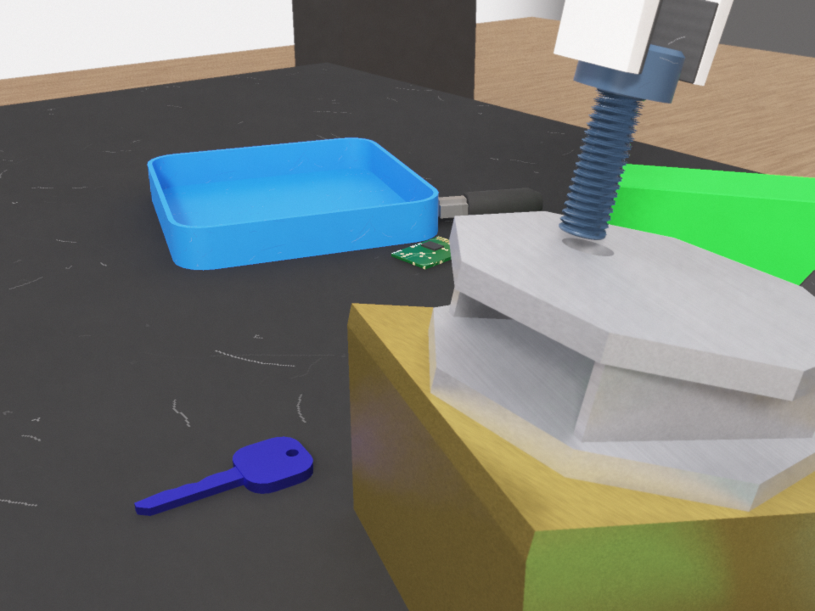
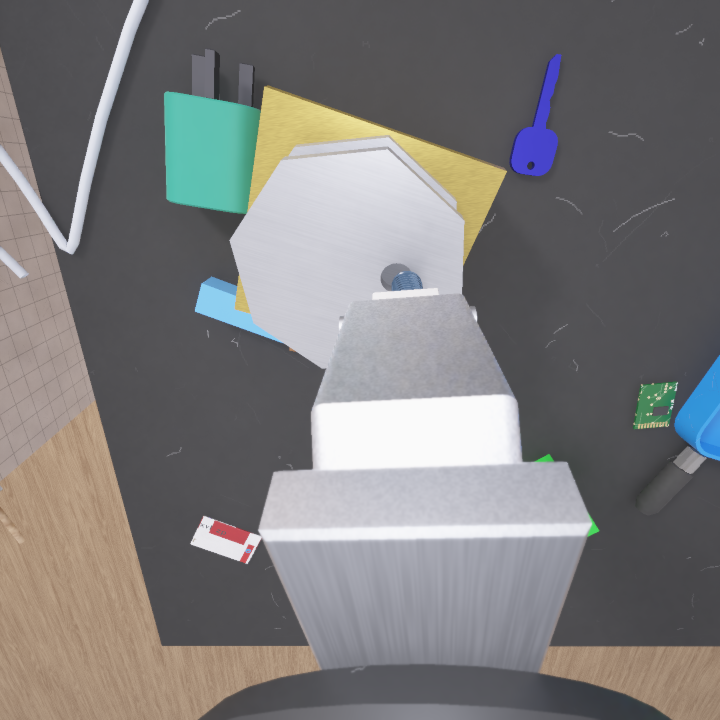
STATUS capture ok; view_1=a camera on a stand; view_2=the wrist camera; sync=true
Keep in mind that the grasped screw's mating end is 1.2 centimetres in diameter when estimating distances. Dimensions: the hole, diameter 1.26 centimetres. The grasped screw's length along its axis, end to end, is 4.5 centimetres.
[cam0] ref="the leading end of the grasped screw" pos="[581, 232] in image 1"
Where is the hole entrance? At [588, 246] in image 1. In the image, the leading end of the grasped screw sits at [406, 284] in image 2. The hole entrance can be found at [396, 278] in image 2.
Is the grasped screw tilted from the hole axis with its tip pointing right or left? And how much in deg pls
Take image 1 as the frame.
0 degrees
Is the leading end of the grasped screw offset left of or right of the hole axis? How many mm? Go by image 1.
Left, 2.4 mm
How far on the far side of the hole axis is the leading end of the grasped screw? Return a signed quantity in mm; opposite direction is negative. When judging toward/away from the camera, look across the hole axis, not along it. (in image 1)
3.5
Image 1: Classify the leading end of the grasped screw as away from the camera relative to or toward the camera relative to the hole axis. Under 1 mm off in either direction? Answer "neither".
Away
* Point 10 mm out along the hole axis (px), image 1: [599, 206]
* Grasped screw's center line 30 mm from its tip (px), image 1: [616, 109]
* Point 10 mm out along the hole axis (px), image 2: [396, 289]
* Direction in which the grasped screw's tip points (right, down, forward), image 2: [0.05, -0.61, 0.79]
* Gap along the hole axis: 2.1 mm
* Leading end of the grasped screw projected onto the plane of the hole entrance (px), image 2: [406, 281]
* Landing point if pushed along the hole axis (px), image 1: [579, 241]
